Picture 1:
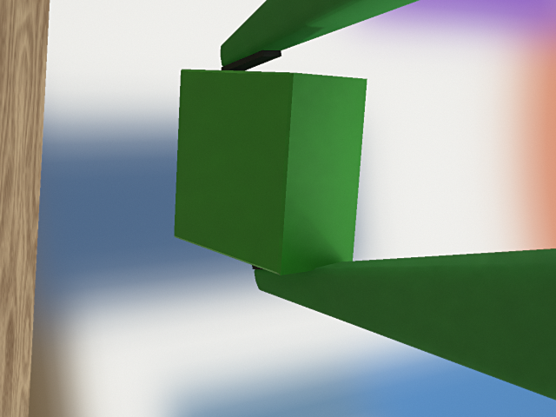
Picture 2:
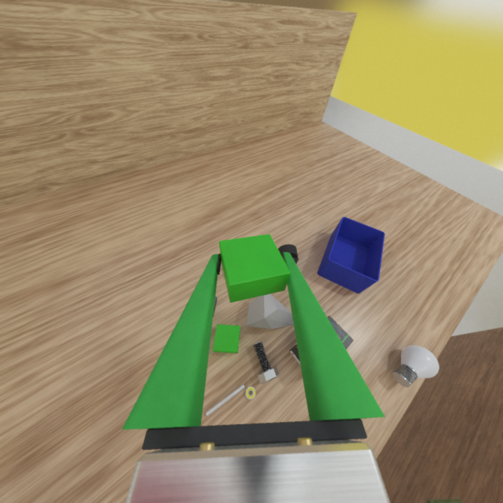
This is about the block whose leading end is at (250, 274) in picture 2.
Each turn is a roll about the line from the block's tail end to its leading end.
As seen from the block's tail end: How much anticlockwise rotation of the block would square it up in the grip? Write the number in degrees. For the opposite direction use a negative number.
-14.4
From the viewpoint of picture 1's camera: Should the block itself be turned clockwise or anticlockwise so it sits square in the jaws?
anticlockwise
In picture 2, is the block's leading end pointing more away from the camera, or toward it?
away
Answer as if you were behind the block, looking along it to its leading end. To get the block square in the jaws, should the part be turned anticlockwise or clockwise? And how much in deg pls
clockwise, 14.4 degrees
